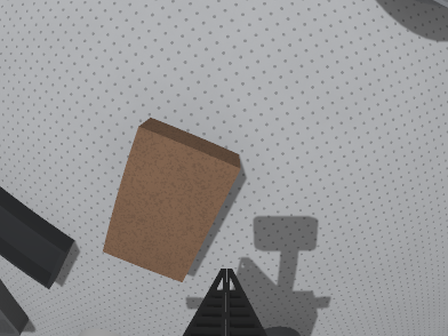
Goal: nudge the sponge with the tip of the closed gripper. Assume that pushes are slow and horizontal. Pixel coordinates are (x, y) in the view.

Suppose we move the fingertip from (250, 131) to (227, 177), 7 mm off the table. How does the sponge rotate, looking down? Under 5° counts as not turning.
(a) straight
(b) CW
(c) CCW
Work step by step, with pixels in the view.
In the view, it goes mostly down.
The center of mass is at (166, 205). Projected to the push's height, it's at (167, 200).
The push's line passes right of the center of mass.
Pushing down, right of the center of mass, turns it clockwise.
Answer: b
